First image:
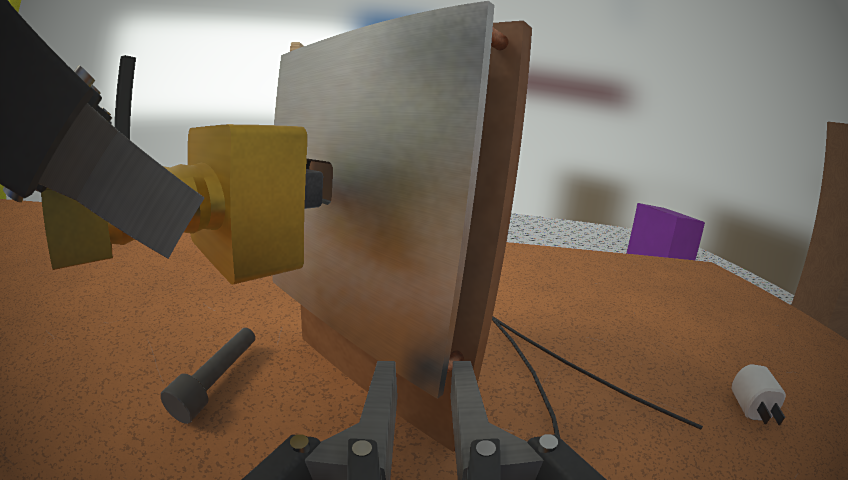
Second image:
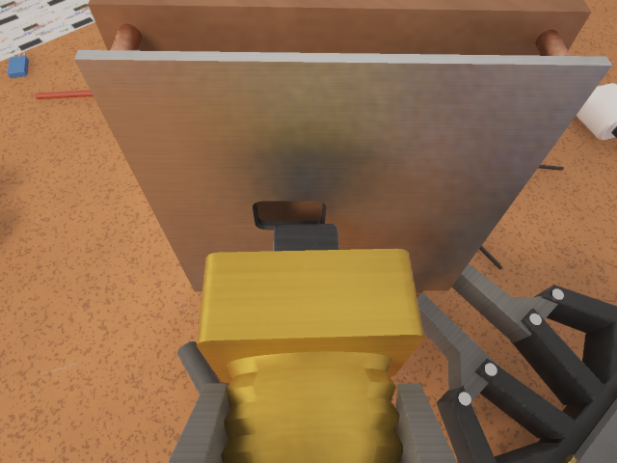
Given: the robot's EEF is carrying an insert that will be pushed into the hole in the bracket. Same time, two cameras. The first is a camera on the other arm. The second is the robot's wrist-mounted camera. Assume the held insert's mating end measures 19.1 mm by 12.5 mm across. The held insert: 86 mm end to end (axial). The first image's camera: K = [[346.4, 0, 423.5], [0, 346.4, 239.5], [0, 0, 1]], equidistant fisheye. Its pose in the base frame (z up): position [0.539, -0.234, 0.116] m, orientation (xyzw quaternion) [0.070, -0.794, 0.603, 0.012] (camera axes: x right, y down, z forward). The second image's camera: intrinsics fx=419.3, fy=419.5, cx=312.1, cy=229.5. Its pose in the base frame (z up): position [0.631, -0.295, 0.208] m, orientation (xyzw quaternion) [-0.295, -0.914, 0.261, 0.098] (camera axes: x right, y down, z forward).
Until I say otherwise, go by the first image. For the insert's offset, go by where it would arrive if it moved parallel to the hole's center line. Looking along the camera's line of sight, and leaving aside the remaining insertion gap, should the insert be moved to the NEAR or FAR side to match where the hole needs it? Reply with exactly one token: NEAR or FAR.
FAR
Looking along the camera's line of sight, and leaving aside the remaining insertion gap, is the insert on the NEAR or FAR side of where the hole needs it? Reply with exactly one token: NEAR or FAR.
NEAR
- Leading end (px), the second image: (305,234)
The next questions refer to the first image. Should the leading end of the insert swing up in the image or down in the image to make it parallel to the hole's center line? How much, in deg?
0°
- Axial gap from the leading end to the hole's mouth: 6.1 mm
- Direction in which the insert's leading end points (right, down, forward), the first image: [0.63, -0.15, 0.76]
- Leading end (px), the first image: (308,186)
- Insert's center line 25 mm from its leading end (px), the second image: (308,311)
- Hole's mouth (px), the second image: (289,216)
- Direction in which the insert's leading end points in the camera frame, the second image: [-0.04, -0.85, 0.53]
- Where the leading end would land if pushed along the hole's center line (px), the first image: (322,185)
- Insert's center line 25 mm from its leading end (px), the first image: (244,191)
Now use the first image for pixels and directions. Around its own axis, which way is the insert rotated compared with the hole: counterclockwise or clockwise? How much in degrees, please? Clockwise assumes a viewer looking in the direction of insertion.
0°
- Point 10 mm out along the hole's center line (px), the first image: (293,181)
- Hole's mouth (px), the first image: (316,180)
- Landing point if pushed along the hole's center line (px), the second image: (305,218)
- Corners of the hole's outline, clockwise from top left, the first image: (303,160), (332,164), (330,203), (302,194)
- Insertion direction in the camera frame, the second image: [-0.02, -0.85, 0.53]
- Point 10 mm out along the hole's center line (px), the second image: (289,243)
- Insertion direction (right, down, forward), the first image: [0.65, -0.14, 0.75]
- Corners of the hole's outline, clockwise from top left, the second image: (254,203), (323,203), (321,228), (258,228)
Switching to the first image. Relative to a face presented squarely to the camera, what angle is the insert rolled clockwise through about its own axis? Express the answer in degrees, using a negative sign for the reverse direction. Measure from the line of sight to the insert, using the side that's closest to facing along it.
+10
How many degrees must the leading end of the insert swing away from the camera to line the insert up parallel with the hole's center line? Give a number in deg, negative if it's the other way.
-1
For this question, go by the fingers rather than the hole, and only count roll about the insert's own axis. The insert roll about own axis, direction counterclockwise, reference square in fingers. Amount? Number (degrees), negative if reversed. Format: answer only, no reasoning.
-2
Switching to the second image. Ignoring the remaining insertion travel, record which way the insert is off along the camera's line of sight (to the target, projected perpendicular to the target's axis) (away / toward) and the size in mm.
Away, 1.1 mm
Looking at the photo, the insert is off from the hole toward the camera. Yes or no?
No
